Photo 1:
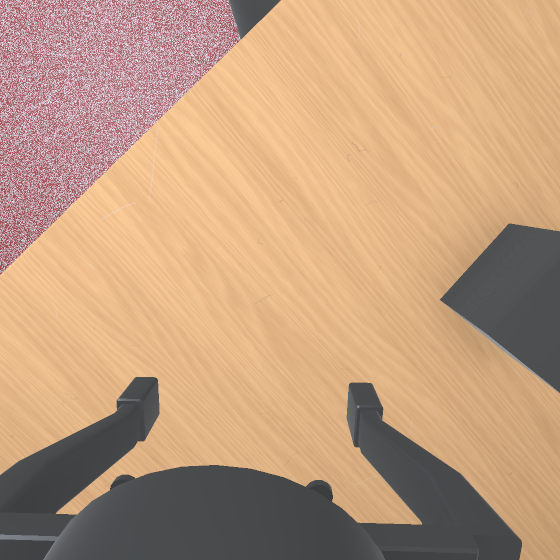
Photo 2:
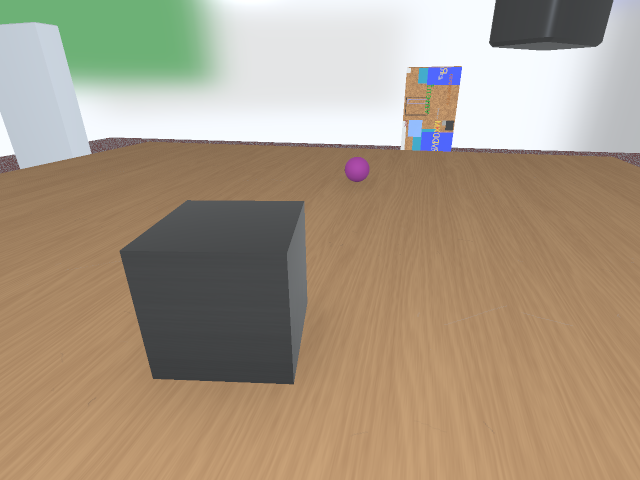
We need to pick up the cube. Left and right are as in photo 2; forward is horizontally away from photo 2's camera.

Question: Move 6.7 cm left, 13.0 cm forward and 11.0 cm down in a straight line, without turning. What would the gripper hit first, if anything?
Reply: The cube
